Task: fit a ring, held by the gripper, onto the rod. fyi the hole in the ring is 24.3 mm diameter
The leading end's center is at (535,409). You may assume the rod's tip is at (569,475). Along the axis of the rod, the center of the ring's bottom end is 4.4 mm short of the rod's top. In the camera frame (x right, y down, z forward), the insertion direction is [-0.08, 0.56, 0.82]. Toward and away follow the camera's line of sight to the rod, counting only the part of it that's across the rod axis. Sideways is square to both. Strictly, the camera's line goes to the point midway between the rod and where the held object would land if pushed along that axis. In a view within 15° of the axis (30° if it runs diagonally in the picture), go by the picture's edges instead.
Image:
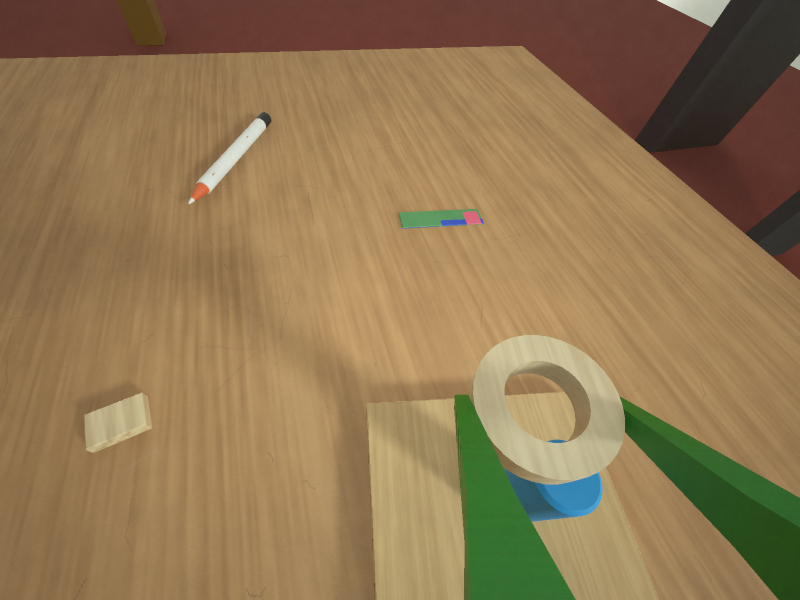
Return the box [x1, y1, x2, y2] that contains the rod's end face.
[539, 443, 600, 510]
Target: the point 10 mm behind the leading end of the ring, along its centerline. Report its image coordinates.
(546,399)
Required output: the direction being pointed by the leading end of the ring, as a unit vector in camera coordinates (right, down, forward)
[0.02, 0.54, 0.84]
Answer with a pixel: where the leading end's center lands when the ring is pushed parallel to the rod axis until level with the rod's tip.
(529,413)
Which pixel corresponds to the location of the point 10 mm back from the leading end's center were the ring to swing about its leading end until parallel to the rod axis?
(549,398)
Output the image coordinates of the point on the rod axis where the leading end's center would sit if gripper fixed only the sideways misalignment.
(577,472)
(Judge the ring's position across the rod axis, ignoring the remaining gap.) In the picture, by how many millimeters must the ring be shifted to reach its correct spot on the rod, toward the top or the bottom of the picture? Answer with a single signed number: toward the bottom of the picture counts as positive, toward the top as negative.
+20 mm
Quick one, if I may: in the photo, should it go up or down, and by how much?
Down, 20 mm
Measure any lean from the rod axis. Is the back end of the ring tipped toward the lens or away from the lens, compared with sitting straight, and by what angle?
Toward the lens, 5.5°
